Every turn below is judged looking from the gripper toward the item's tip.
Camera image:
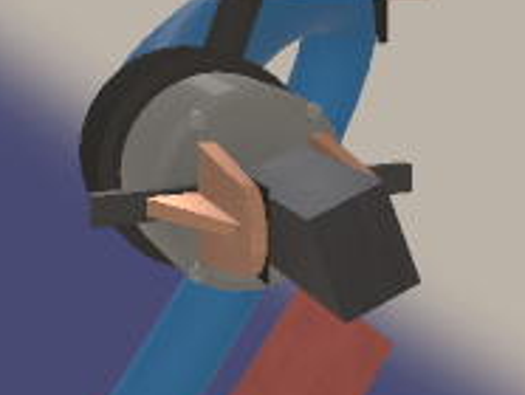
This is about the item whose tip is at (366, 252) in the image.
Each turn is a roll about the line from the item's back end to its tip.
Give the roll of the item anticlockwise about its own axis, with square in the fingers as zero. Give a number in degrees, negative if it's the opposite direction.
-20
